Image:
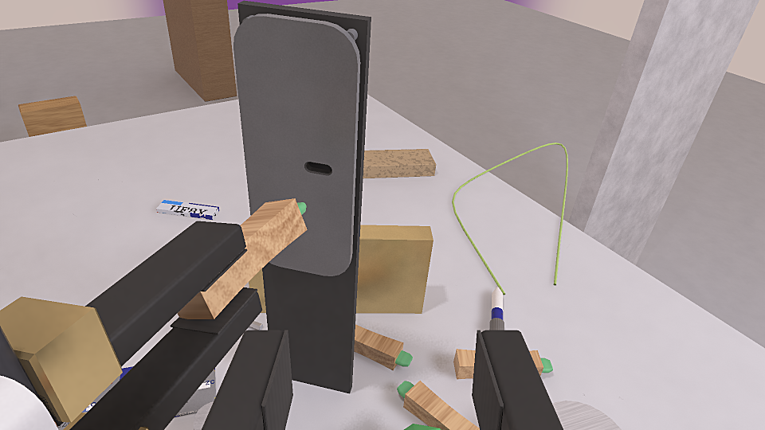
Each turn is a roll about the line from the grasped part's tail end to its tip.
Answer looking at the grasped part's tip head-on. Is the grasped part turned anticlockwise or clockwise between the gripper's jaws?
clockwise
